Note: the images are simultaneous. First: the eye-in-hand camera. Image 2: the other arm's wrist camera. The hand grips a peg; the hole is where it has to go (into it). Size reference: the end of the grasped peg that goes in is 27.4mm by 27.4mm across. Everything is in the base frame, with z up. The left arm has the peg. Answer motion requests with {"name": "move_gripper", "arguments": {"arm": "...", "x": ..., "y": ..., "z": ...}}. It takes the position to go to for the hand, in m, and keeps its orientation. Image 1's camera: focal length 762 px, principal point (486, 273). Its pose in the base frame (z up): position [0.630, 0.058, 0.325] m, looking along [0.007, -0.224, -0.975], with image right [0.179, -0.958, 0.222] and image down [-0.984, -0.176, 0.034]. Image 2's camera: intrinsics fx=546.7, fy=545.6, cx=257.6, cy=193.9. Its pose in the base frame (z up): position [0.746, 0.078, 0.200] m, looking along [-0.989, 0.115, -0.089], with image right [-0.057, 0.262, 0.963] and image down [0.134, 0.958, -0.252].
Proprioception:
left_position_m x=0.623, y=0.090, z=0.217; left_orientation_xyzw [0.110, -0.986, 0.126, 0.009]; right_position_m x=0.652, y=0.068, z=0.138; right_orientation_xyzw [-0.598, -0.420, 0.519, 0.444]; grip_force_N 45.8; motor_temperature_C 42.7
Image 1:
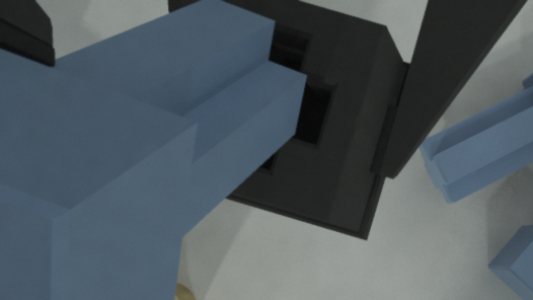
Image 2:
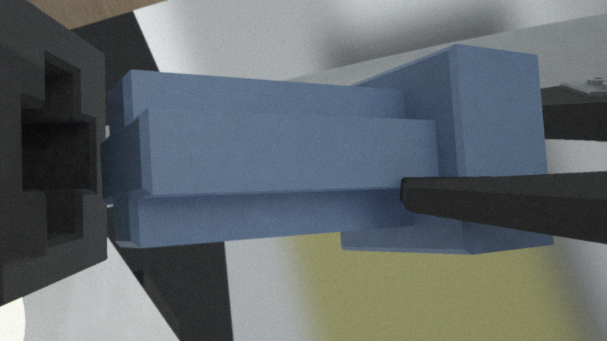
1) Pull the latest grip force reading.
45.8 N
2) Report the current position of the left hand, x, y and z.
x=0.623, y=0.090, z=0.217
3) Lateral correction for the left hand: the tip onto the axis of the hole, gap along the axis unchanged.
{"name": "move_gripper", "arguments": {"arm": "left", "x": 0.622, "y": 0.088, "z": 0.217}}
